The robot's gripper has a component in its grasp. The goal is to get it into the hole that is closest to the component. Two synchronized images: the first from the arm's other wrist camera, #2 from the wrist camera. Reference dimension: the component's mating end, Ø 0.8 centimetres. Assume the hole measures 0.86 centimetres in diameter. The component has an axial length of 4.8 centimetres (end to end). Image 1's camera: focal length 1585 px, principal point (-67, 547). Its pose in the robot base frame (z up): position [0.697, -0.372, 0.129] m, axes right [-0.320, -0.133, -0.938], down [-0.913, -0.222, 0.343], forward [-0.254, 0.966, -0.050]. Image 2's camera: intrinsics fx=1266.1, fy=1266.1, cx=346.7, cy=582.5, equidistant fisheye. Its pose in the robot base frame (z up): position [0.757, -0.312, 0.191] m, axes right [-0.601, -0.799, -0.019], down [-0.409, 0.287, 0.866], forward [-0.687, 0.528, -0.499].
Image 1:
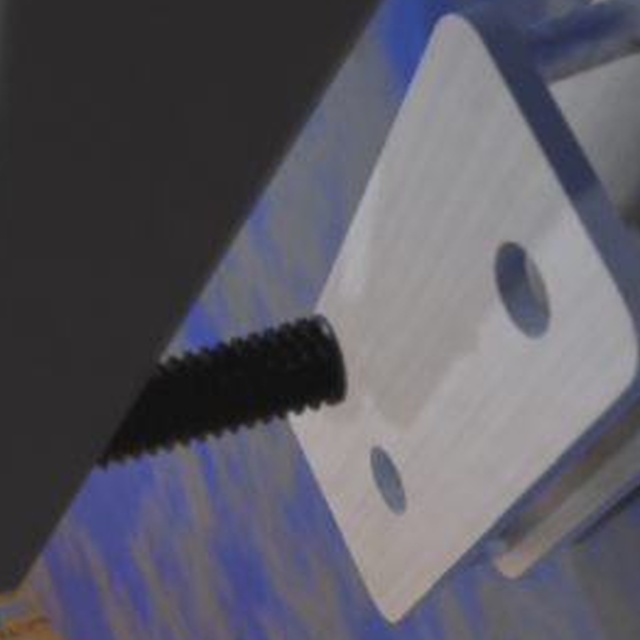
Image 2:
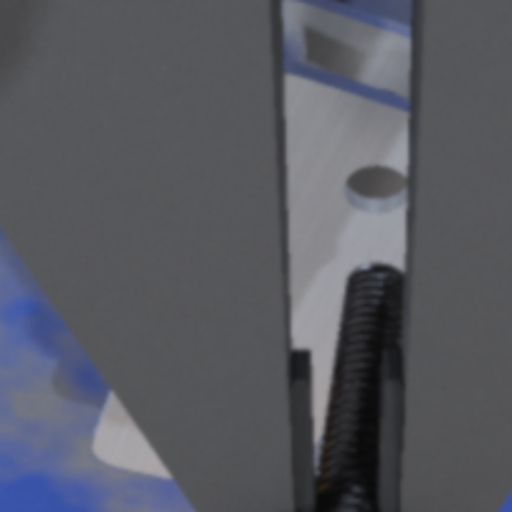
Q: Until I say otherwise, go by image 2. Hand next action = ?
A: Swing the component's tail end 5.4° to the right, pivoting on its tip. Shift the component 0.06 cm away from the viewer. Then guide it straight in.
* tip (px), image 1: (331, 357)
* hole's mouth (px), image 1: (521, 290)
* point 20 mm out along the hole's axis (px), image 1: (298, 371)
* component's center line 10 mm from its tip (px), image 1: (214, 391)
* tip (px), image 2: (379, 283)
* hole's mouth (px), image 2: (376, 190)
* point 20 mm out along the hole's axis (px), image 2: (376, 303)
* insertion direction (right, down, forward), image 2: [0.02, -0.87, 0.50]
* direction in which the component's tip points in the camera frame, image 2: [0.11, -0.86, 0.49]
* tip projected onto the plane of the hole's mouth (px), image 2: (379, 186)
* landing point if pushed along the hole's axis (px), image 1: (524, 287)
